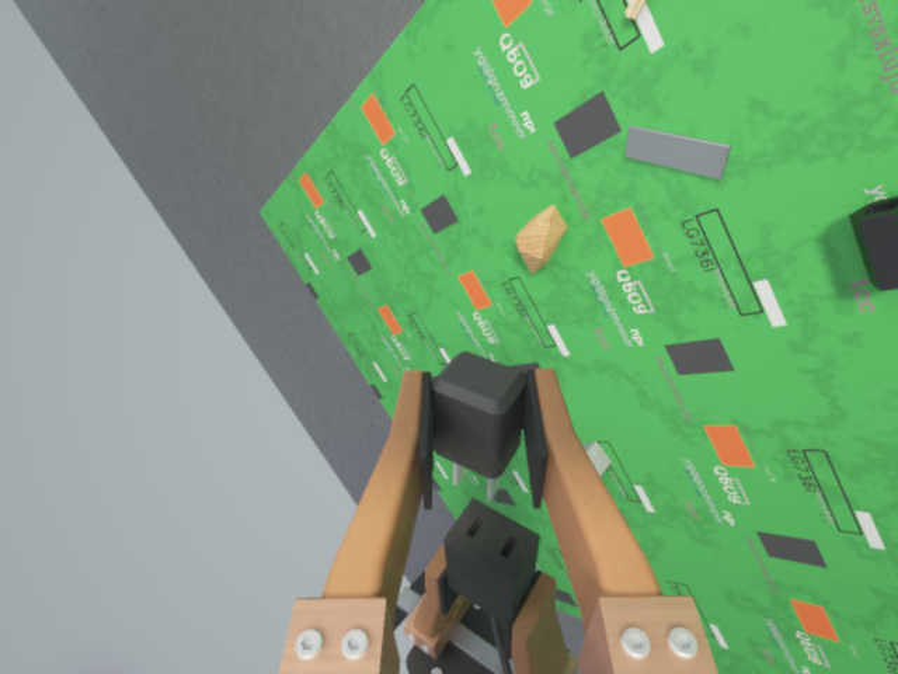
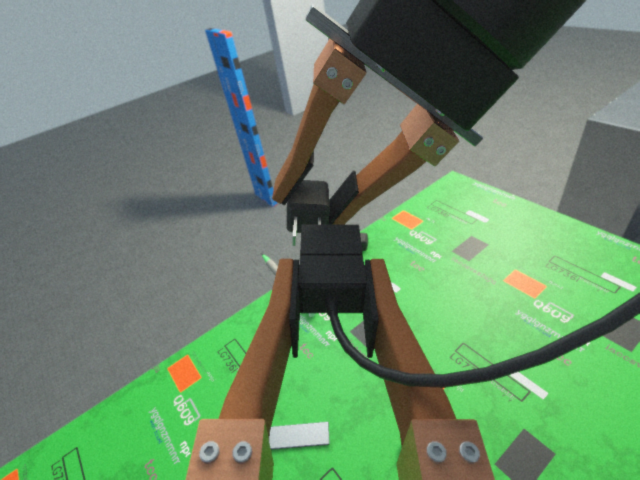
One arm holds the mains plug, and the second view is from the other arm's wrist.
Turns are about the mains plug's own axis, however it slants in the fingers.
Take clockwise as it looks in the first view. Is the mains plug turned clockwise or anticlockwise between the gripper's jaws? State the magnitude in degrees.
Clockwise, 30°
